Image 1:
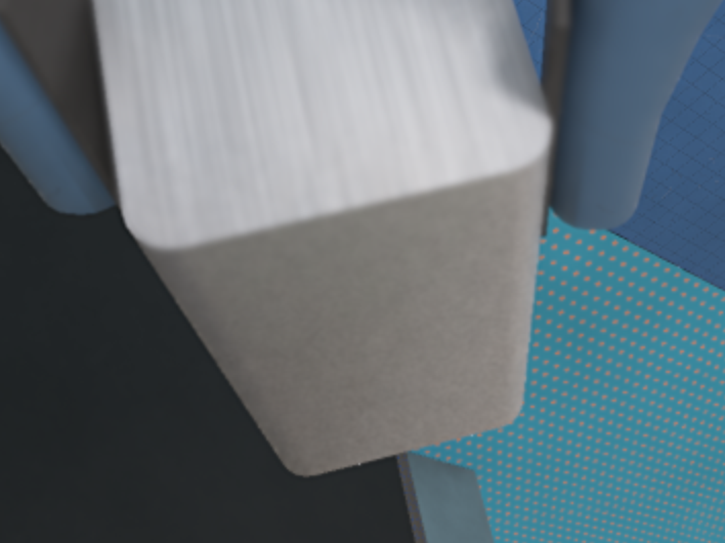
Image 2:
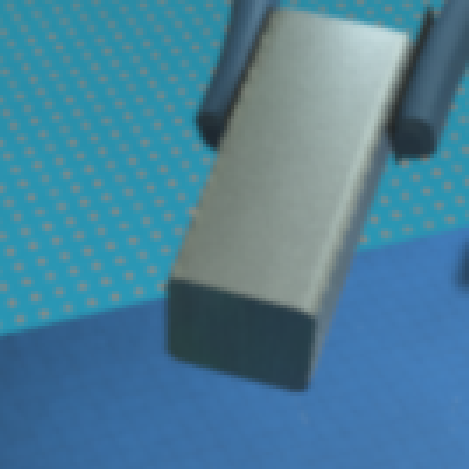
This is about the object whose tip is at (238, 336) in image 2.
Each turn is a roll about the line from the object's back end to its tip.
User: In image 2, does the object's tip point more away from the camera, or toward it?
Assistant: Toward

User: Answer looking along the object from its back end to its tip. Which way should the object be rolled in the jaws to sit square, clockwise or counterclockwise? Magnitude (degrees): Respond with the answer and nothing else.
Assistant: 16.5° clockwise
